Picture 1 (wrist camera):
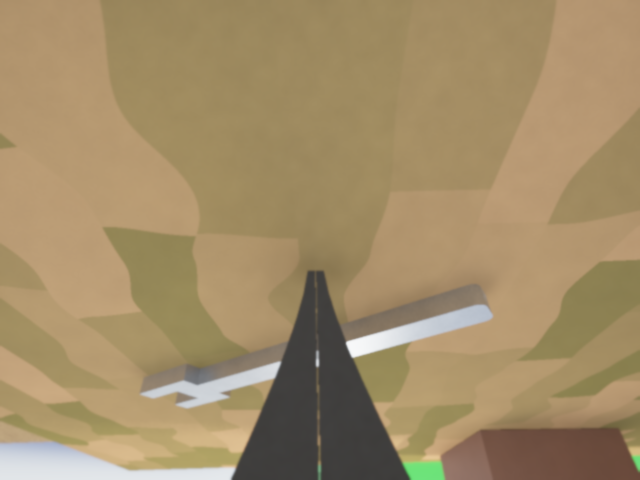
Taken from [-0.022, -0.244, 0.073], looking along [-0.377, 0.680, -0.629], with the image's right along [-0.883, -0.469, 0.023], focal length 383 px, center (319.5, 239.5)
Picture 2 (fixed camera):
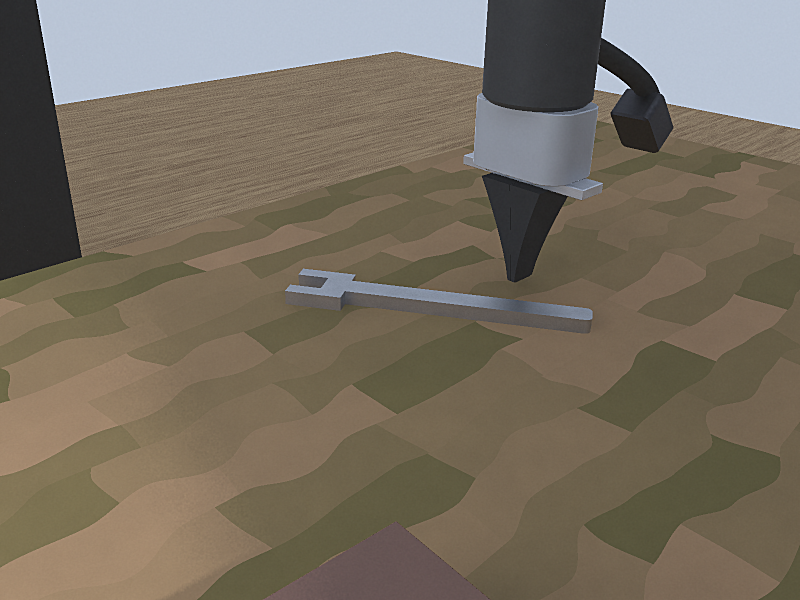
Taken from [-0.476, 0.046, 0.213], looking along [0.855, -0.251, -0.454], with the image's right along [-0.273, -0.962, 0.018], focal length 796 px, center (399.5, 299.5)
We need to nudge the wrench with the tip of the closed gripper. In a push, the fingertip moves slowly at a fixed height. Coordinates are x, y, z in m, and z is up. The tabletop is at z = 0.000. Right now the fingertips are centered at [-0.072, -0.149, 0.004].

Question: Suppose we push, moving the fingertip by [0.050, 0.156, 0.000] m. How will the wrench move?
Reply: It slides along with almost no turn.
